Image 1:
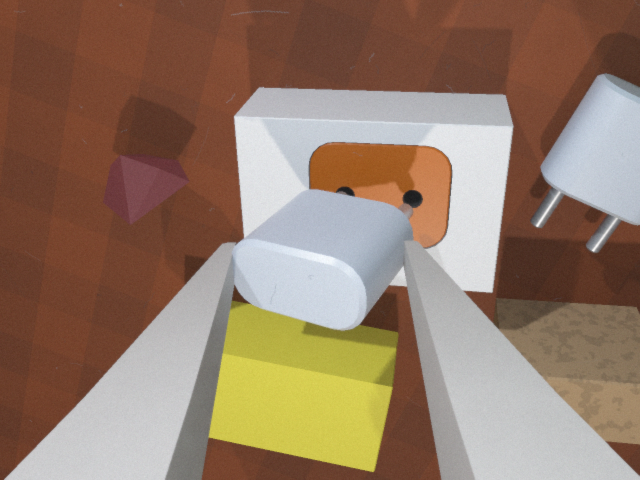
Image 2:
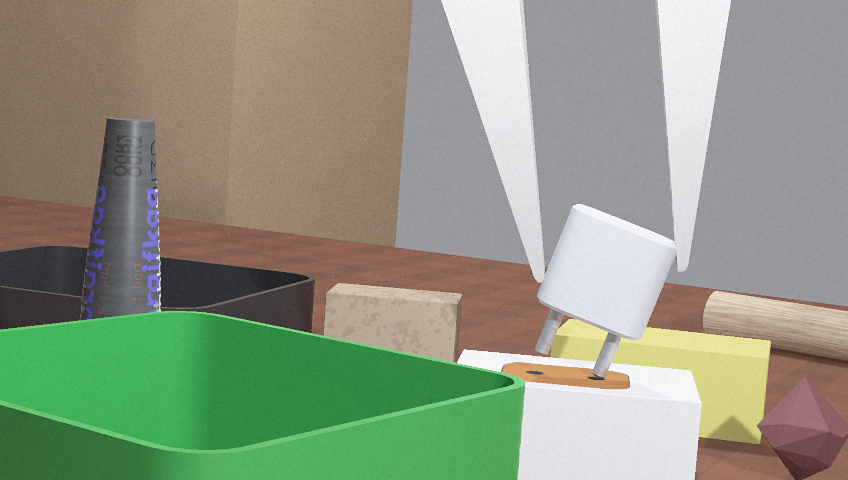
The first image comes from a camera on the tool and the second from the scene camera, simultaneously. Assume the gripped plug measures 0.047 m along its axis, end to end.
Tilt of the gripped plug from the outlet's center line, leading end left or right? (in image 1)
Right
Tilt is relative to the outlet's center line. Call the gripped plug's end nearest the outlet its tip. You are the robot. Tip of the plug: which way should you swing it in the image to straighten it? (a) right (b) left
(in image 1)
b
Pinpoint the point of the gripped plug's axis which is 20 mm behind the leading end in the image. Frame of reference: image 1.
[343, 234]
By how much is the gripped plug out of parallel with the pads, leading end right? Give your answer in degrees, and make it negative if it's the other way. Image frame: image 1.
+27
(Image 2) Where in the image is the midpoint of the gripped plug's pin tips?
[569, 364]
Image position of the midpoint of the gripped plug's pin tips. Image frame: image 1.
[374, 203]
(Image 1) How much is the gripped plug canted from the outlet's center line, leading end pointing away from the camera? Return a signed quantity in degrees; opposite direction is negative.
-3
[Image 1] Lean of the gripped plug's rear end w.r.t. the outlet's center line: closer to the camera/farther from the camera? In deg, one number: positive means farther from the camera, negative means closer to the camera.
+3
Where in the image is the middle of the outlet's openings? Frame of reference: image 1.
[378, 197]
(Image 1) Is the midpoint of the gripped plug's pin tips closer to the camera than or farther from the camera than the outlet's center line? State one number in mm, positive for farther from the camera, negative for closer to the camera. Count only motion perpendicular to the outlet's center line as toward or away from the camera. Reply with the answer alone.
+0.7
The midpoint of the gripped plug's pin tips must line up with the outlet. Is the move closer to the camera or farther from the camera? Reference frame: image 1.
Closer
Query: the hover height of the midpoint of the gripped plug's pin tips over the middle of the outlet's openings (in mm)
3.4
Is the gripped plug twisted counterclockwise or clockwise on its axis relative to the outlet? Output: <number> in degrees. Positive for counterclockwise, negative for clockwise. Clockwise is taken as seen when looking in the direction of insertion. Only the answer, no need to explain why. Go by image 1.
0
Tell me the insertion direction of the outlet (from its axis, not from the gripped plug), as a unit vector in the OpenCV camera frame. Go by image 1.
[0.17, -0.48, 0.86]
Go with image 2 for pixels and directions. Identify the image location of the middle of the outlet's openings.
[565, 375]
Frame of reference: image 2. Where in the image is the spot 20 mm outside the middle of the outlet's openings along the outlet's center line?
[570, 311]
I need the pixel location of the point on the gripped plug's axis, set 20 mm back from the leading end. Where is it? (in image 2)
[593, 305]
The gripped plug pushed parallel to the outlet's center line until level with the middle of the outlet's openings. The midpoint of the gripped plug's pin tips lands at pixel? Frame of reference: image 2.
[568, 375]
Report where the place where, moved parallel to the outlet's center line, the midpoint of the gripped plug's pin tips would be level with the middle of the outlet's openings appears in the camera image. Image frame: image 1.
[375, 198]
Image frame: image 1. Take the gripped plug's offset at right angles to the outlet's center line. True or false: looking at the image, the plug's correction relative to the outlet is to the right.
True
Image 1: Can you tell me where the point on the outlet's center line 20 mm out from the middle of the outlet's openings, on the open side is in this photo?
[371, 230]
